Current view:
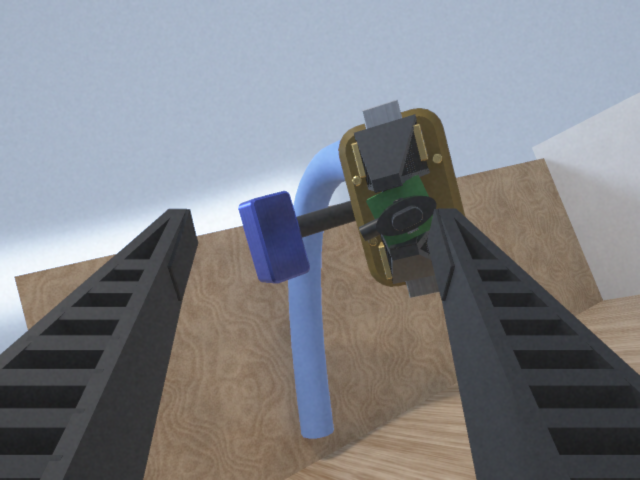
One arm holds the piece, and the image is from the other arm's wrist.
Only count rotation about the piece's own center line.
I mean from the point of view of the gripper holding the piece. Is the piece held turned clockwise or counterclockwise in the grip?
Clockwise
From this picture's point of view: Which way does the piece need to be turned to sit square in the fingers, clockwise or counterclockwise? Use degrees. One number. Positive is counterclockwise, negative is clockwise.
-12
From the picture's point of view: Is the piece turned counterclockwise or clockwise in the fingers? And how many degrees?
Counterclockwise, 12 deg
